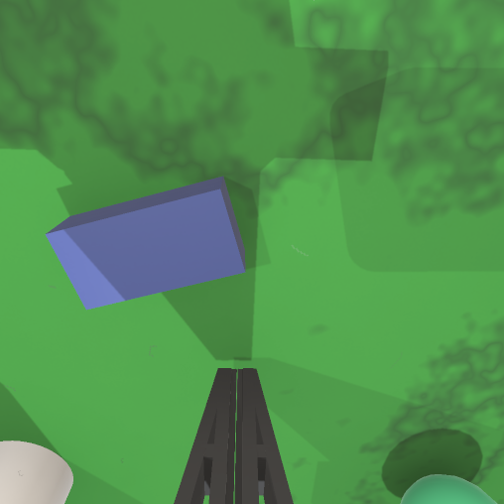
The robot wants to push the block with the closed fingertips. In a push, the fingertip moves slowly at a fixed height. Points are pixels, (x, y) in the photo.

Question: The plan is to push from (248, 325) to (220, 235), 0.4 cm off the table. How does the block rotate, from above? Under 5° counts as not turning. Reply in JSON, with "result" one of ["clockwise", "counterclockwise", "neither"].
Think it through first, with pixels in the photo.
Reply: In the photo, it goes mostly up.
The center of mass is at (154, 243). Projected to the push's height, it's at (156, 239).
The push's line passes right of the center of mass.
Pushing up, right of the center of mass, turns it counterclockwise.
Answer: {"result": "counterclockwise"}
